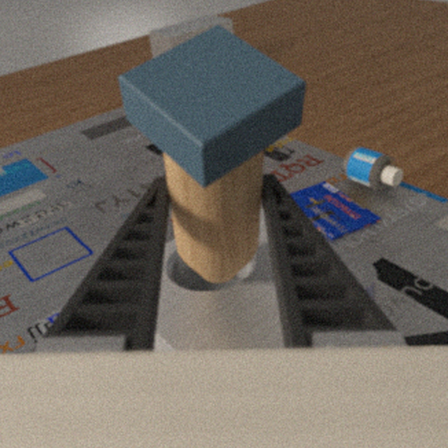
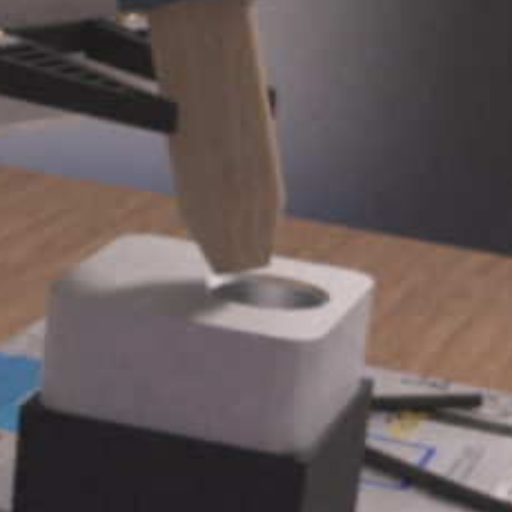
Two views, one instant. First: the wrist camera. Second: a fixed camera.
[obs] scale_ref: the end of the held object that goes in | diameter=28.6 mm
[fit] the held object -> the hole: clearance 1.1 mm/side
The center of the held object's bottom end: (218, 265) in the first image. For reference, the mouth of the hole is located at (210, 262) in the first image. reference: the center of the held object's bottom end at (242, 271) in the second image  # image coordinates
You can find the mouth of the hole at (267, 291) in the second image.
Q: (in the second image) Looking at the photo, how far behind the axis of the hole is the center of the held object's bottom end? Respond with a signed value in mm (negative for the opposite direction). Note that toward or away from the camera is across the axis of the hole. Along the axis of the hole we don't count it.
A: 3.7
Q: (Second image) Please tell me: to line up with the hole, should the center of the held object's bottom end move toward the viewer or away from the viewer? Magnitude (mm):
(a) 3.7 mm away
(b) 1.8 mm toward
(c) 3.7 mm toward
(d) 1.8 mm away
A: c
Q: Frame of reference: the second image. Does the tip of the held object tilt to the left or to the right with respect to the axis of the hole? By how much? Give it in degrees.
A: right, 16 degrees
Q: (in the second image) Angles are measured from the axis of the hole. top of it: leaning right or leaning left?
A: left
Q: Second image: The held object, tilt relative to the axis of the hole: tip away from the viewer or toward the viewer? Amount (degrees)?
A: toward, 14 degrees
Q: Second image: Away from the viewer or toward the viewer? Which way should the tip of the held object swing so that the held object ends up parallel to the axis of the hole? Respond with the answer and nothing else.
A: away
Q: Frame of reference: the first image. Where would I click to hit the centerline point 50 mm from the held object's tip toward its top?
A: (214, 175)
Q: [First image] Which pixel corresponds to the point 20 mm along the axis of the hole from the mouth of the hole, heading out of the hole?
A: (204, 218)
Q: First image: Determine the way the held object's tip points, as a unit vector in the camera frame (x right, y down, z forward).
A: [0.04, 0.64, 0.77]
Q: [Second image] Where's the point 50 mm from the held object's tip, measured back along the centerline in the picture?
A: (211, 85)
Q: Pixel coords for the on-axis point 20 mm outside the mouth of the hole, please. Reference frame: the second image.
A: (275, 218)
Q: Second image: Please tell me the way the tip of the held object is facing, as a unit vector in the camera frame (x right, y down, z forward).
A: [0.17, 0.98, 0.14]
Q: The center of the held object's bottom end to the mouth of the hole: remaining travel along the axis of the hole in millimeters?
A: 3.6 mm
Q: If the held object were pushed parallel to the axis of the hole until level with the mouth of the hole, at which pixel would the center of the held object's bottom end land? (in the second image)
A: (241, 284)
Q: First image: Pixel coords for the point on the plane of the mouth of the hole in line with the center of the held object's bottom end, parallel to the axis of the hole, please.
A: (219, 273)
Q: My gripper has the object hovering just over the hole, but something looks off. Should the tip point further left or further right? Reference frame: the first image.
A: Further right.
